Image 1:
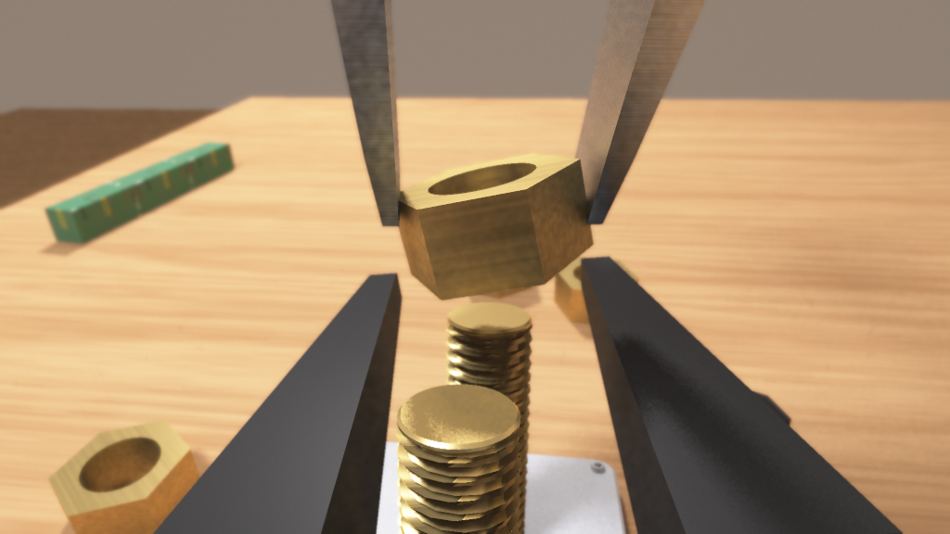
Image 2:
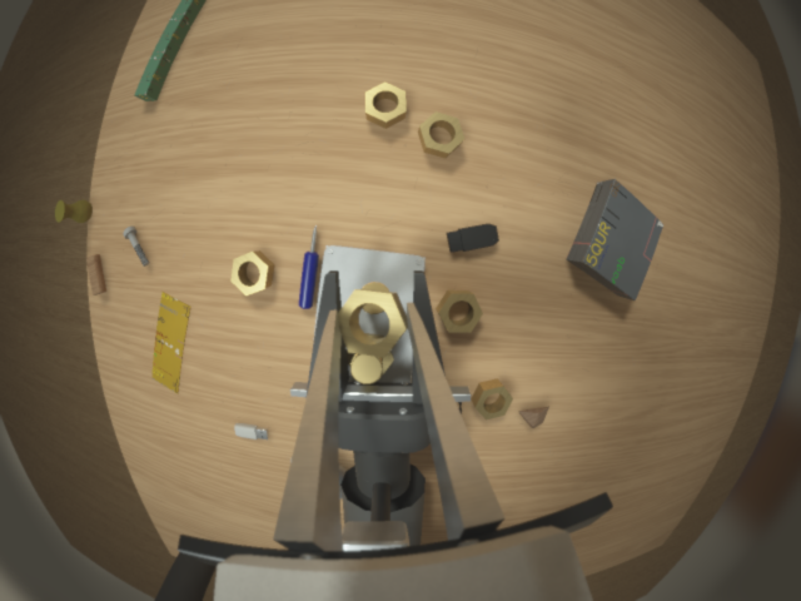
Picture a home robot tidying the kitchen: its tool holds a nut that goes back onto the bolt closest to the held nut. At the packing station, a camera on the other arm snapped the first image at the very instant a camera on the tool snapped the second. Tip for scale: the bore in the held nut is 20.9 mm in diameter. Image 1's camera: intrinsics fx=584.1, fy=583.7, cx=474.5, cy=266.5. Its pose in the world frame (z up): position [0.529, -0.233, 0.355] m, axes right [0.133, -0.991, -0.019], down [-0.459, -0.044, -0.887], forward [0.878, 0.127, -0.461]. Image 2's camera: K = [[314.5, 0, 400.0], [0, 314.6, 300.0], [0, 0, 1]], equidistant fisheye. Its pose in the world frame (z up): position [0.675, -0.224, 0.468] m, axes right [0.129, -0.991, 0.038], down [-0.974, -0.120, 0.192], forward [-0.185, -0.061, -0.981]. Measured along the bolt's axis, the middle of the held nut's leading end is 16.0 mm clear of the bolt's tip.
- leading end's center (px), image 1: (499,261)
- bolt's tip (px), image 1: (489,315)
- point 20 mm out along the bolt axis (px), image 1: (490,228)
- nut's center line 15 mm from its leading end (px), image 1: (483,188)
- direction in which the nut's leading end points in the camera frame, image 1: [0.22, 0.92, 0.33]
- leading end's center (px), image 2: (377,319)
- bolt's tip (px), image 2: (374,298)
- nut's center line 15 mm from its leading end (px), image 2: (370,323)
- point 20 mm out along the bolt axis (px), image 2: (373,297)
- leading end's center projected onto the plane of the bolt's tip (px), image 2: (377,318)
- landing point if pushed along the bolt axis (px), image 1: (498,336)
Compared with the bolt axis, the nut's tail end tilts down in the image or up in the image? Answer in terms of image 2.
down
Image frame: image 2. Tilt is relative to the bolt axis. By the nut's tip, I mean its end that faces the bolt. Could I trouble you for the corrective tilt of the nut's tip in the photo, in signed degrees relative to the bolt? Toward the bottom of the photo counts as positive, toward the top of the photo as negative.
+4°
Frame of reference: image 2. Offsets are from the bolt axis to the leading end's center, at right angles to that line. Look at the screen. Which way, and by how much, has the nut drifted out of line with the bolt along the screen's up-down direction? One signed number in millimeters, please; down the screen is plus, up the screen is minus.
+12.2 mm
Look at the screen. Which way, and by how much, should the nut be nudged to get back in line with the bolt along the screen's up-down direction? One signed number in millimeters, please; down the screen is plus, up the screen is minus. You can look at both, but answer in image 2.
-12.2 mm
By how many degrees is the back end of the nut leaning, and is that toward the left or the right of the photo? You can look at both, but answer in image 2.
13°, toward the left.
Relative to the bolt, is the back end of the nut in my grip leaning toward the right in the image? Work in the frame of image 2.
No
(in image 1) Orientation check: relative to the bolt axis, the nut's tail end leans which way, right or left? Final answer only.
left
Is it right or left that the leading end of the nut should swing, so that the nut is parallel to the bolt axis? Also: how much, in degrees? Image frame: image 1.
left, 13°
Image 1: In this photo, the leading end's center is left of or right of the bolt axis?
right
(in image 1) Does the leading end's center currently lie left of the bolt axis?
no
